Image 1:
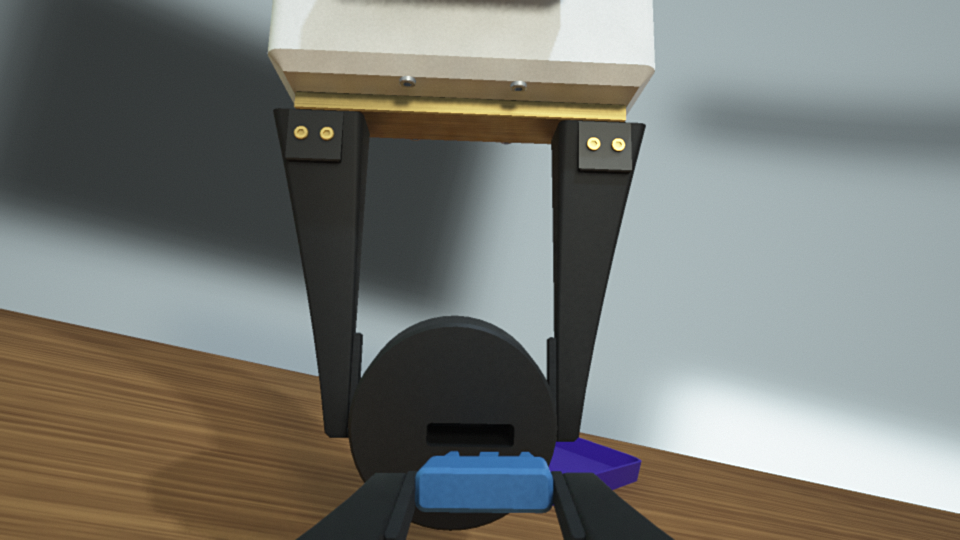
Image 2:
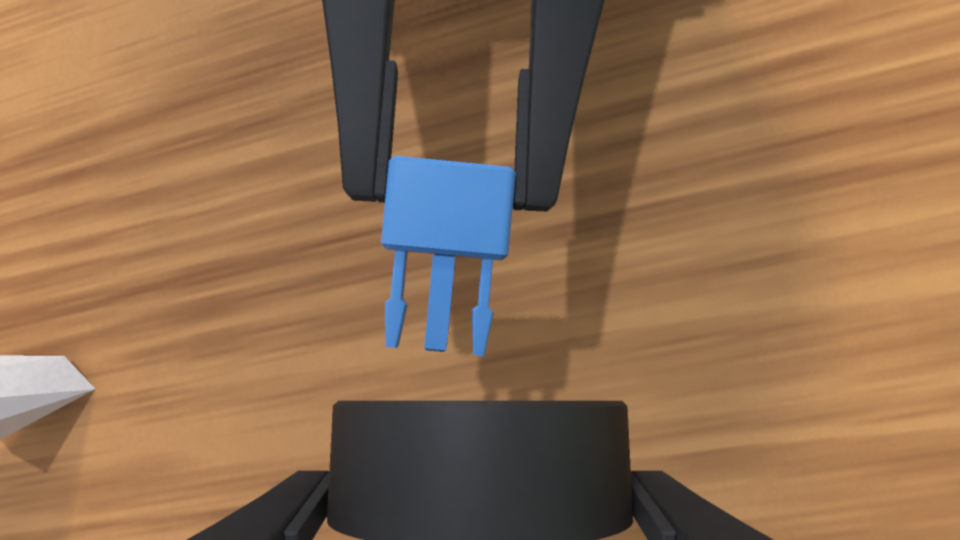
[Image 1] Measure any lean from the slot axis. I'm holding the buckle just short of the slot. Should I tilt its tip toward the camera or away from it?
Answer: Toward the camera.
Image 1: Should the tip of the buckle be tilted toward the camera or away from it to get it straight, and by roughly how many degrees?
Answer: Toward the camera, 12°
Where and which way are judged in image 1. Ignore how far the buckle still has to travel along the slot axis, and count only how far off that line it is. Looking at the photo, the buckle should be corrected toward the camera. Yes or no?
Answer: Yes
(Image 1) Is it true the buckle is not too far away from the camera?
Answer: No
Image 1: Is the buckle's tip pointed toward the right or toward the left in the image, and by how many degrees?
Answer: Toward the right, 3°
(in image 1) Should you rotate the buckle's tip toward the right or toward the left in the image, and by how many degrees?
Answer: Toward the left, 3°
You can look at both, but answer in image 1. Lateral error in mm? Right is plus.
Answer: 4.2 mm
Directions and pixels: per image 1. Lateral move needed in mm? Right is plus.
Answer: -4.2 mm
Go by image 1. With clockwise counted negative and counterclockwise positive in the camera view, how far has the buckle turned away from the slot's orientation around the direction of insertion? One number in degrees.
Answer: +2°
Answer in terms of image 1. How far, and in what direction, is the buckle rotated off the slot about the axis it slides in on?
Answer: 2 degrees counterclockwise
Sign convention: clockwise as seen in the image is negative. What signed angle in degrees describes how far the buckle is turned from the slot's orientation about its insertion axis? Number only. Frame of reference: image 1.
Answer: 2
